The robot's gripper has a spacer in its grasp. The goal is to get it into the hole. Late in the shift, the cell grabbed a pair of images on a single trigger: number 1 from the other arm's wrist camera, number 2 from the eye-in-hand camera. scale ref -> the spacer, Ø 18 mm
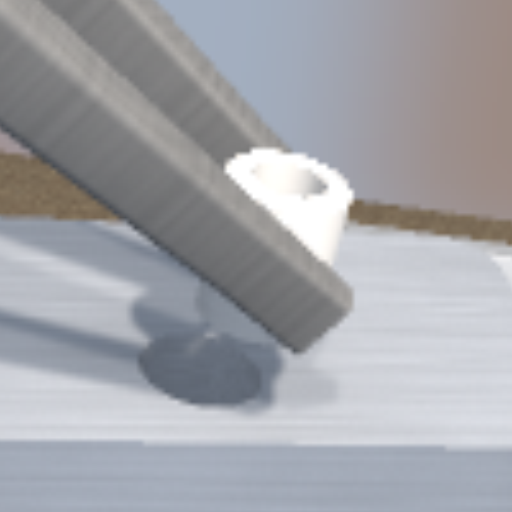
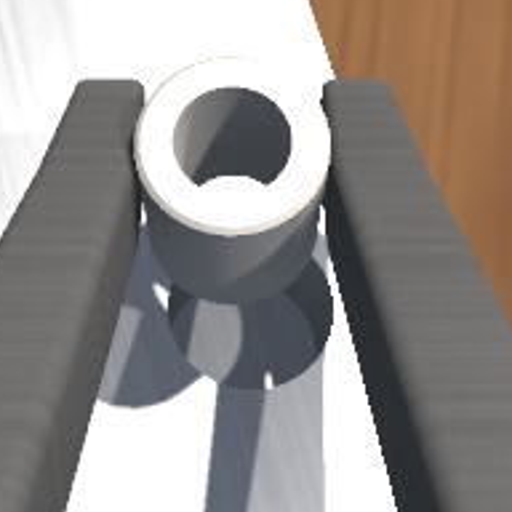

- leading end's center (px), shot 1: (256, 312)
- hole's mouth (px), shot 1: (200, 370)
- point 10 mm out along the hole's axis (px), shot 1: (214, 313)
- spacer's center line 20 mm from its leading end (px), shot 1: (287, 188)
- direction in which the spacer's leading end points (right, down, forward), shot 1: [-0.19, 0.78, 0.60]
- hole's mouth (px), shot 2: (251, 307)
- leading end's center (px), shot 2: (233, 223)
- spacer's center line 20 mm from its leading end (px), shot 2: (232, 146)
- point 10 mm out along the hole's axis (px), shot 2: (257, 279)
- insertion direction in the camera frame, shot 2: [-0.05, 0.42, 0.91]
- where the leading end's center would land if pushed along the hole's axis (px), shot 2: (228, 253)
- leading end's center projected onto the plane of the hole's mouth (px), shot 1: (242, 368)
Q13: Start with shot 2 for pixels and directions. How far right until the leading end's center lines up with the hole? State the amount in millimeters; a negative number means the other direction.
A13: +3.5
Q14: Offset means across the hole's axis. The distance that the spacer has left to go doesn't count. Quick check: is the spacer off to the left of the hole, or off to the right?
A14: It's off to the left.
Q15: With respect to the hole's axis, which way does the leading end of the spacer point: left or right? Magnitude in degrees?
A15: right, 3°
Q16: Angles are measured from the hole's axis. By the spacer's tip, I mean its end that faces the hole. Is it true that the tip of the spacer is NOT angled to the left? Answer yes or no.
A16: yes
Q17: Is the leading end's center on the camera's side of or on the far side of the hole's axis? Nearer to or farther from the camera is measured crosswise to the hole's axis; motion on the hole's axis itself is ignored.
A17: far side
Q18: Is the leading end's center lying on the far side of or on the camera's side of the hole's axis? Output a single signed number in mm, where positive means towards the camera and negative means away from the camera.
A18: -5.7
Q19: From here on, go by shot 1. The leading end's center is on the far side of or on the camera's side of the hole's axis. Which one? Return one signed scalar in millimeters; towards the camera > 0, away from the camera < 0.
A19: -3.1
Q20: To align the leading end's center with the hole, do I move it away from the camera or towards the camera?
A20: towards
